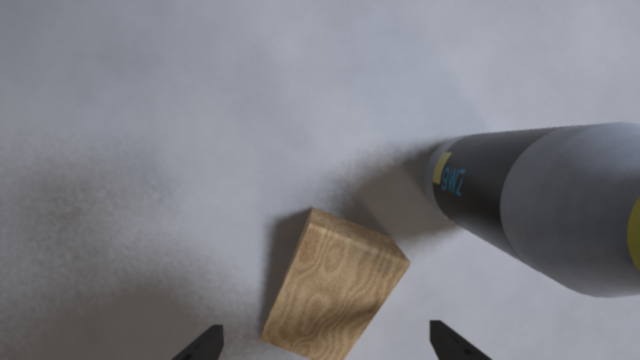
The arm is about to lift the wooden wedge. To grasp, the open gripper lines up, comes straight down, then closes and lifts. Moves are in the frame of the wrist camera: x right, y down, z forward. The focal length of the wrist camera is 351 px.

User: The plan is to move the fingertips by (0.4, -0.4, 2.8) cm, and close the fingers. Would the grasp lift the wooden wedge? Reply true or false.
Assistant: false
